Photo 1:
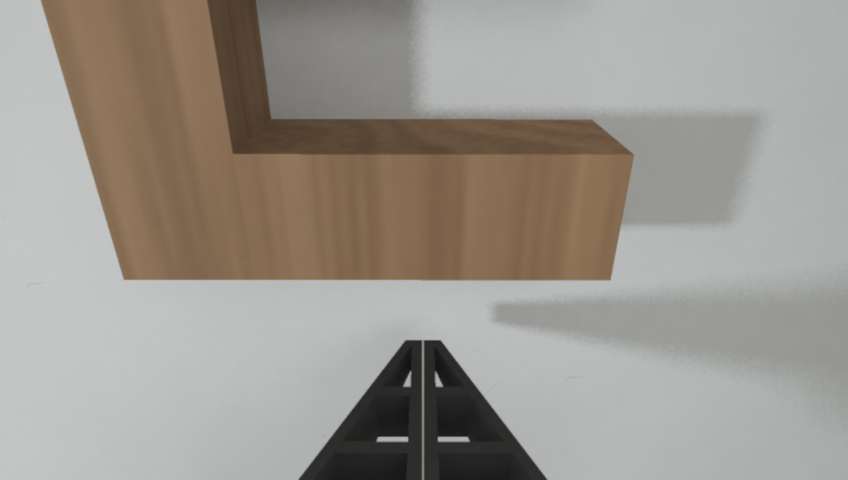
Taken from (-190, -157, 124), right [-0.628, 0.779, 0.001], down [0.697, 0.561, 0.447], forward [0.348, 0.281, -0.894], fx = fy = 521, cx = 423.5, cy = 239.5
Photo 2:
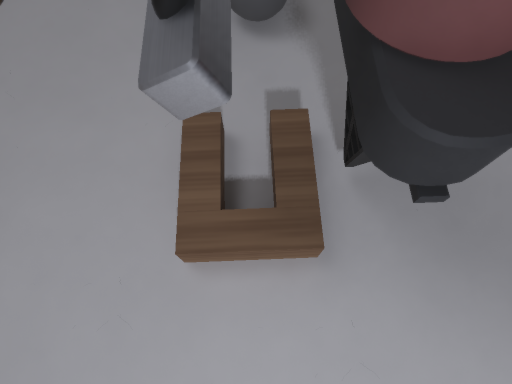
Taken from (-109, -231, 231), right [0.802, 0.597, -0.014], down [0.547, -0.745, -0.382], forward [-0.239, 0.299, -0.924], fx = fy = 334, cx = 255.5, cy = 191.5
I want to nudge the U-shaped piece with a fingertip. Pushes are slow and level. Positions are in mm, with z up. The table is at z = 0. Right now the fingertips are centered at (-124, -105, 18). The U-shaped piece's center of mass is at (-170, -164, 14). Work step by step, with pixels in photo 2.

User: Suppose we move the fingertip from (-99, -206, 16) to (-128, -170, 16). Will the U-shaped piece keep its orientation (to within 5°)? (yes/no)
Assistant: Center of mass: (248, 190)
Path: (298, 303) to (292, 230)
Looking along the push, its line passes 28 mm right of the center of mass.
Pushing on the right turns it counterclockwise.
Answer: no
